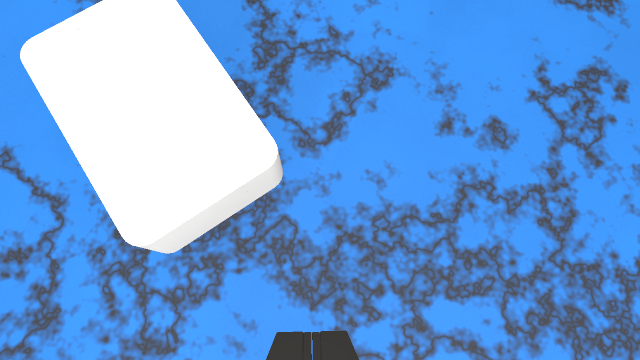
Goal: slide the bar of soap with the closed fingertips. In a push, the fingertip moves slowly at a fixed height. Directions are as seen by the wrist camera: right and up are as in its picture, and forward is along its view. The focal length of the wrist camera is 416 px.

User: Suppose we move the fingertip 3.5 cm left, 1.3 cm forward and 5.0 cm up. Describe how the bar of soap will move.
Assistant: It slides along with almost no turn.
